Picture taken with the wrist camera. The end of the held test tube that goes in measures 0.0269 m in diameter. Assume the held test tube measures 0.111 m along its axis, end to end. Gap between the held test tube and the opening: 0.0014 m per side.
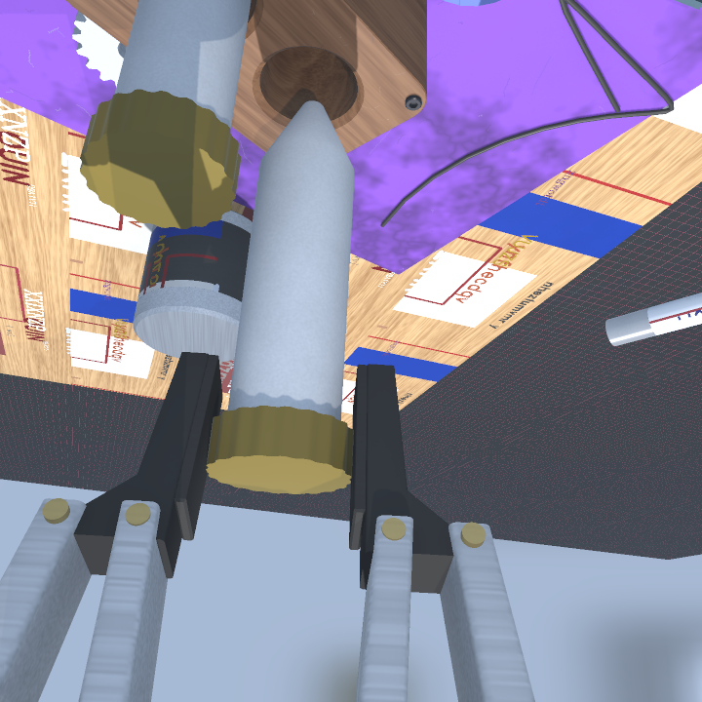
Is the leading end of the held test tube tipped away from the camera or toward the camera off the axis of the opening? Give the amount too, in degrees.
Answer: 0°
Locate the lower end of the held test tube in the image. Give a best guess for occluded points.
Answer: (313,109)
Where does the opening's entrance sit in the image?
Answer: (308,92)
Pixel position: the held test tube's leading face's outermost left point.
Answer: (301,107)
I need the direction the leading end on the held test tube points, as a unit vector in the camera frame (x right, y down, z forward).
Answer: [0.05, -0.90, 0.43]
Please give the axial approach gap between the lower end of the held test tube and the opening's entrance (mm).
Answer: 6.6 mm
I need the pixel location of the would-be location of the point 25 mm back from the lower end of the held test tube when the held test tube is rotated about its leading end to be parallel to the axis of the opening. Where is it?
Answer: (307,175)
